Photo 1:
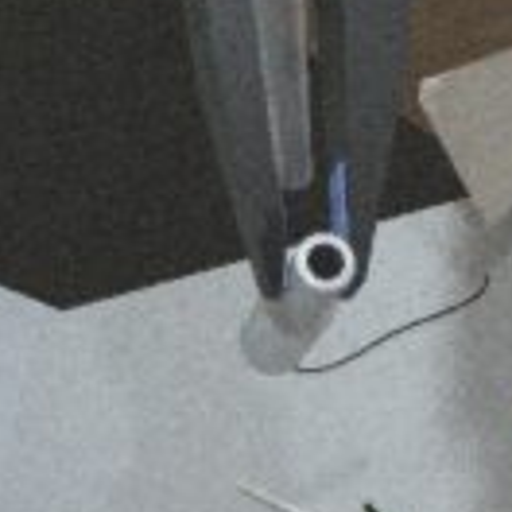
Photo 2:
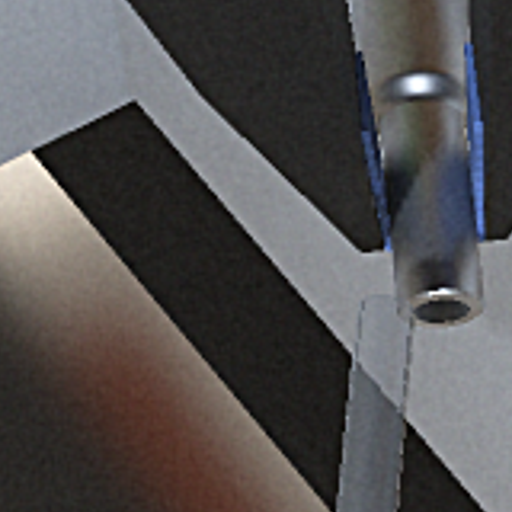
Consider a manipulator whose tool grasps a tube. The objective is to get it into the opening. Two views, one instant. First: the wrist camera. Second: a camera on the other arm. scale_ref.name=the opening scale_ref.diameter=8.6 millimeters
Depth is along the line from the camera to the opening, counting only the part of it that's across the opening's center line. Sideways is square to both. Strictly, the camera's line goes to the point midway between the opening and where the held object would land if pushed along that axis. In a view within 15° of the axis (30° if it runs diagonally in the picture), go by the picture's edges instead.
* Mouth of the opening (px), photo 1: (325,261)
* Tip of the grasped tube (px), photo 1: (294,173)
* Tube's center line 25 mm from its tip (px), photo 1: (290,131)
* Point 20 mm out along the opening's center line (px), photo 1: (342,235)
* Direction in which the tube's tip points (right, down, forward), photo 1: [-0.05, 0.21, 0.98]
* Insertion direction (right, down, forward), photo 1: [-0.23, 0.22, 0.95]
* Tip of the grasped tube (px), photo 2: (387,306)
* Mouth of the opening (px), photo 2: (441,311)
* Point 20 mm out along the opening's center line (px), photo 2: (454,438)
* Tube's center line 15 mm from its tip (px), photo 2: (376,414)
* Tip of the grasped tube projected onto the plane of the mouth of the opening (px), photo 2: (382,262)
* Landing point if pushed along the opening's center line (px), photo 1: (289,182)
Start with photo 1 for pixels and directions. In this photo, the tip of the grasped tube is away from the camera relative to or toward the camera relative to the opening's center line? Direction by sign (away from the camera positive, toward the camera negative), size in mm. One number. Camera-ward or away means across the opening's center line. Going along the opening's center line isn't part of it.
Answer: 12.0
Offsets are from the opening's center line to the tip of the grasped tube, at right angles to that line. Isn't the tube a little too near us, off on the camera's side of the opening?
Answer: No
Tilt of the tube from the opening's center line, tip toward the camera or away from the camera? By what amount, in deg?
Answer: 5° away
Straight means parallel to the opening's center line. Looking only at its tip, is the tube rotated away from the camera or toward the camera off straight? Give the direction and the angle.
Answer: Away from the camera, 5°
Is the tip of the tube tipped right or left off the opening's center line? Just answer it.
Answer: Right
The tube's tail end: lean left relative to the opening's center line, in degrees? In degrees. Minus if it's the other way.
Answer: 9
